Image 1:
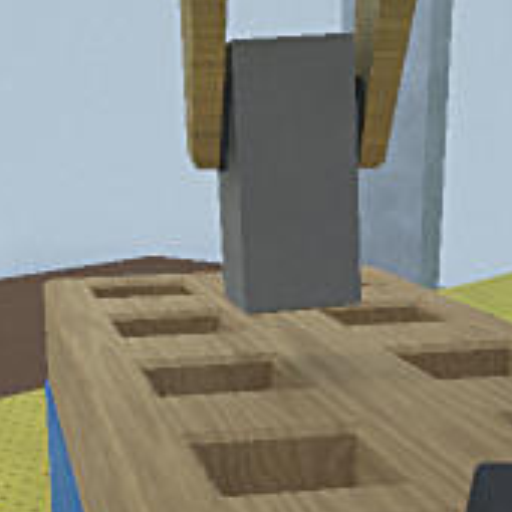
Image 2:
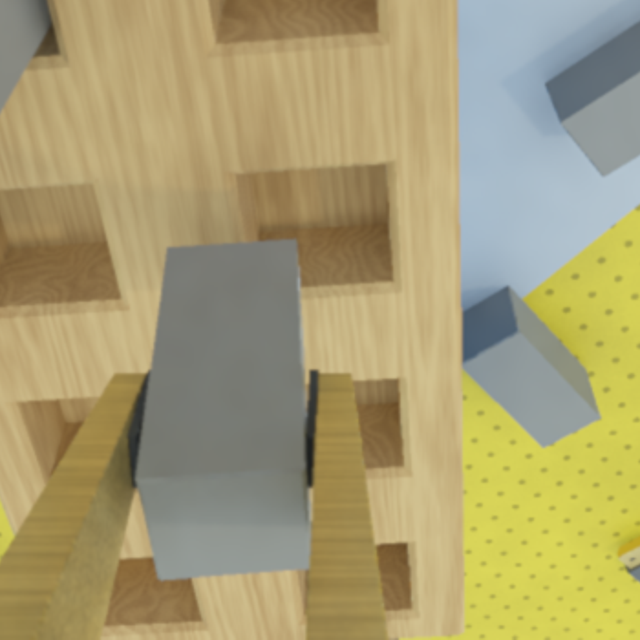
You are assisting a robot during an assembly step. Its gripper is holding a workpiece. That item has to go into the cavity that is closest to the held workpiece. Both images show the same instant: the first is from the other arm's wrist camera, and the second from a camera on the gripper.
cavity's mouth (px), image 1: (221, 372)
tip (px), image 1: (290, 302)
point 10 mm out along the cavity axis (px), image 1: (221, 323)
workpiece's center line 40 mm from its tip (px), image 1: (281, 94)
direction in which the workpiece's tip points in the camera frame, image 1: [0.07, 0.96, 0.26]
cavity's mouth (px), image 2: (317, 234)
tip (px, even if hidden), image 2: (237, 289)
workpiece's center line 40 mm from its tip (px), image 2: (230, 471)
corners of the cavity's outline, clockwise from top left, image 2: (234, 178), (387, 168), (394, 287), (252, 296)
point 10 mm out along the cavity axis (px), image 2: (316, 267)
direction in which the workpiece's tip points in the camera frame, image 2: [-0.06, -0.55, 0.83]
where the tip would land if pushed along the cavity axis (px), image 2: (243, 244)
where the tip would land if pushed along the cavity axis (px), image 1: (289, 367)

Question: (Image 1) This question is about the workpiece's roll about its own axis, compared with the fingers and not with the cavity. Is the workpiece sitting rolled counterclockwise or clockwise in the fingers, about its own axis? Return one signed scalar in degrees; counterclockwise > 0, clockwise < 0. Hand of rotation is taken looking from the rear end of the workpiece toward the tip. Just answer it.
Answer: +2

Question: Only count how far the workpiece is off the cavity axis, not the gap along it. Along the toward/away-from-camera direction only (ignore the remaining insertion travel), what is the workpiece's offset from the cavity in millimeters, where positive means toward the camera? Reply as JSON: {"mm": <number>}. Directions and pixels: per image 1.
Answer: {"mm": -4.7}

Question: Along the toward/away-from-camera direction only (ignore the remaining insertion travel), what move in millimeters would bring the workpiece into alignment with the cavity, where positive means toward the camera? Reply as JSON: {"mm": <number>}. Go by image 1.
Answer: {"mm": 4.7}

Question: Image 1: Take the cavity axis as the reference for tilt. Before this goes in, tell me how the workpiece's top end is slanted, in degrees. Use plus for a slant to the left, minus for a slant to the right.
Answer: +3°

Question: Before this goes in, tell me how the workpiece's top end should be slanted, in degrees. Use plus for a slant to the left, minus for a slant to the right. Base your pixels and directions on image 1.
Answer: -3°

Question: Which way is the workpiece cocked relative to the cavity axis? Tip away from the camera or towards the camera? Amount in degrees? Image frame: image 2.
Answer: towards, 1 deg
